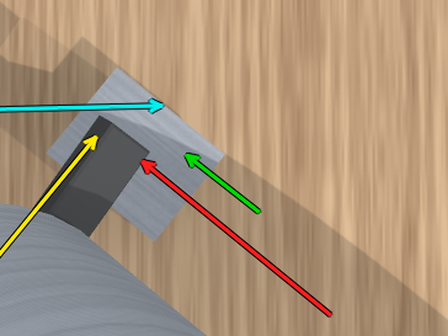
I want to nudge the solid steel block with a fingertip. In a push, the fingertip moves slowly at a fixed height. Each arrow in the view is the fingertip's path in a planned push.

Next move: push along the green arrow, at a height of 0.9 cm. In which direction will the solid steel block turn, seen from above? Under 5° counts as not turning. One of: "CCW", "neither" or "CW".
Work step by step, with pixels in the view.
The push goes from (258, 211) to (187, 155).
In the view, it goes mostly left.
The center of mass is at (135, 157).
The push's line passes above the center of mass.
Pushing left, above the center of mass, turns it counterclockwise.
Answer: CCW
